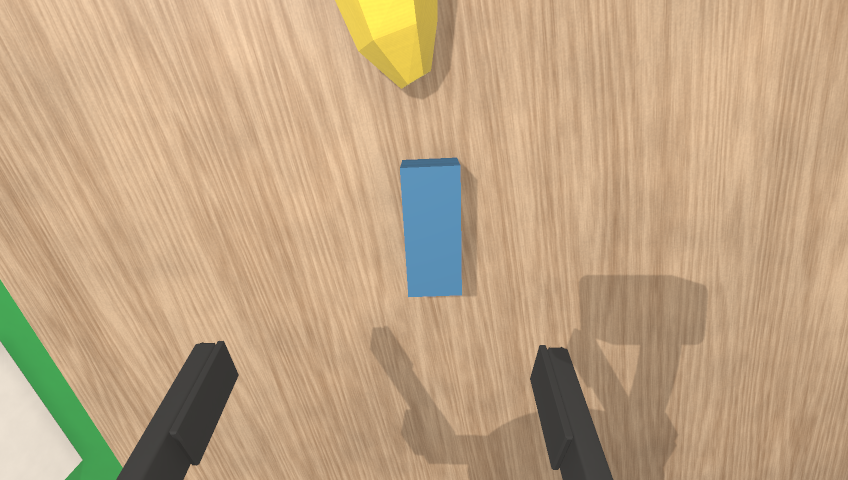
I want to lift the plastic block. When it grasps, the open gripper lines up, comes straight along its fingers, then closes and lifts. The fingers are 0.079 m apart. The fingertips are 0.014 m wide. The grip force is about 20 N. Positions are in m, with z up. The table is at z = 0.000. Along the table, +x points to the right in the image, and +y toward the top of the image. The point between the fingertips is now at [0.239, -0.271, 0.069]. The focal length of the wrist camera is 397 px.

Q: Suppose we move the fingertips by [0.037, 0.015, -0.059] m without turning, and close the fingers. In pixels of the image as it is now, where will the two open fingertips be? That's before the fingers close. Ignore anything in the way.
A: [389, 229] and [594, 232]

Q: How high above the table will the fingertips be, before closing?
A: 0.011 m

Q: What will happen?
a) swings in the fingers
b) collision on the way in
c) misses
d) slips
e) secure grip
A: e

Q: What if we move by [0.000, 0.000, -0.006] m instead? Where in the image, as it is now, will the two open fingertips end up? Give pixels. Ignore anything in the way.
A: [241, 344] and [528, 348]
